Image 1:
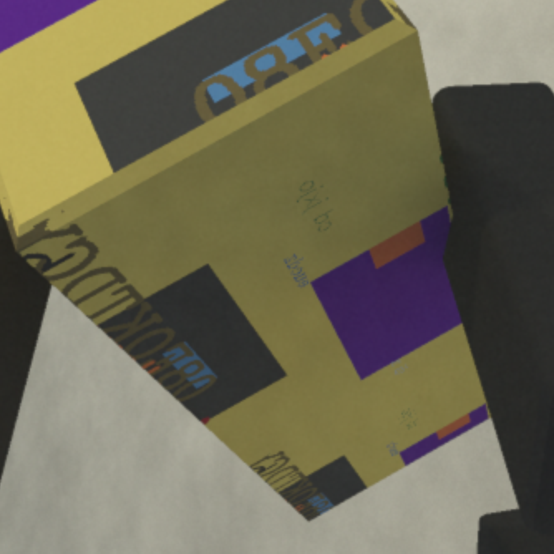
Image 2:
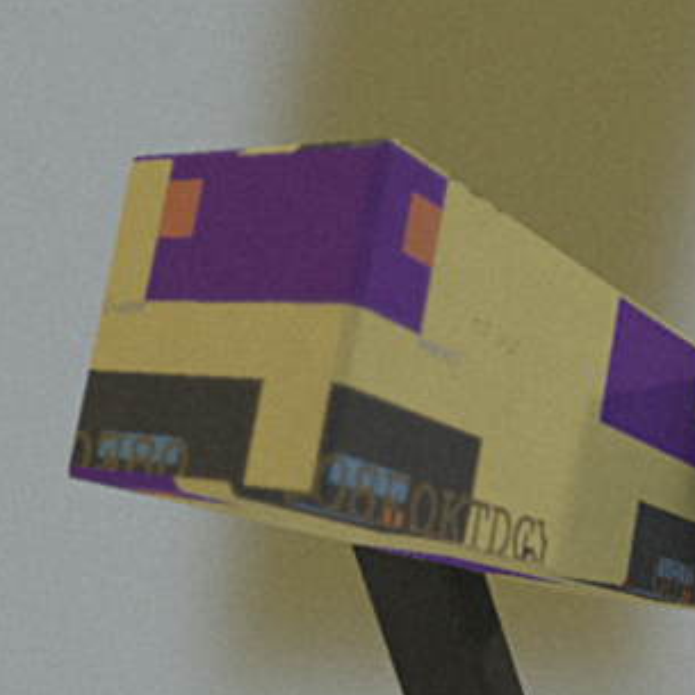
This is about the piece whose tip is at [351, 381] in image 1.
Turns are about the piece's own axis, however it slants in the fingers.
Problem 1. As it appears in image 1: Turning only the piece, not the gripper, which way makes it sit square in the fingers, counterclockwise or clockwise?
Clockwise
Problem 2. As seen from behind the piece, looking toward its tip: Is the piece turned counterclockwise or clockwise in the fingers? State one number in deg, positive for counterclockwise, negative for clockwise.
23
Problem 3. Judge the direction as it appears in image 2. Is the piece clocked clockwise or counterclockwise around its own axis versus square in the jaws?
Clockwise
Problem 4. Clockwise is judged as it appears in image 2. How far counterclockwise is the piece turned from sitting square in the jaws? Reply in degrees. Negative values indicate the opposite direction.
-23
